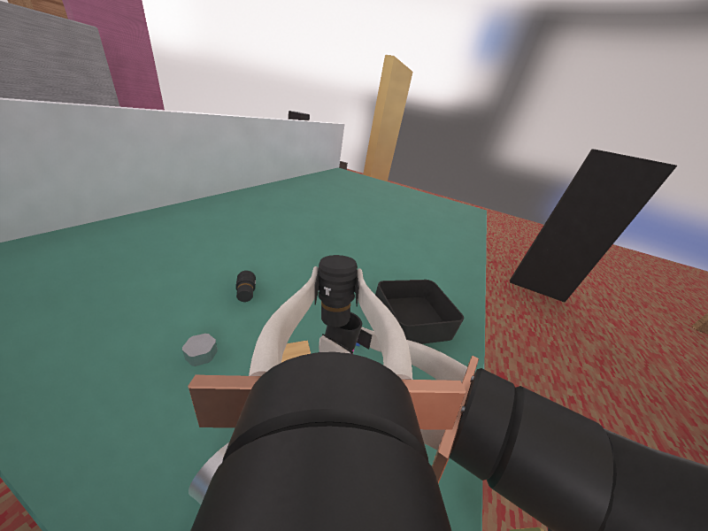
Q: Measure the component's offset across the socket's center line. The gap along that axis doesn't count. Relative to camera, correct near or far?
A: Far
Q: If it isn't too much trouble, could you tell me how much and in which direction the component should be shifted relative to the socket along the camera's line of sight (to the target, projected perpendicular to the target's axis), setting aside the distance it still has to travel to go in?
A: 8.8 mm away from the camera
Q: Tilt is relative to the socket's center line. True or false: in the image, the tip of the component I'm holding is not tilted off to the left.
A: True
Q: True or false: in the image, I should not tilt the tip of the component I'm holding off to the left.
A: False
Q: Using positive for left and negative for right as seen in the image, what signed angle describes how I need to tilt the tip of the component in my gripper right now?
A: 10°
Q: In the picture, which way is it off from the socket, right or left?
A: left
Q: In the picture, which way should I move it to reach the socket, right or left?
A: right
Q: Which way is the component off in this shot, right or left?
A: It's off to the left.
